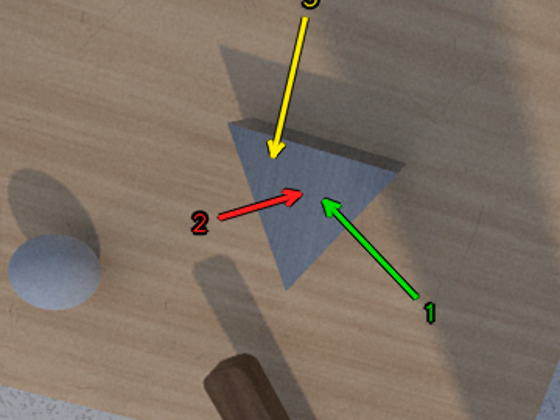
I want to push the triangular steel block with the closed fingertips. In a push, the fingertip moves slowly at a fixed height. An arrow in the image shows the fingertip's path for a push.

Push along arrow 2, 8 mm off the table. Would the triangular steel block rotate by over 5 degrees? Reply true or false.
false
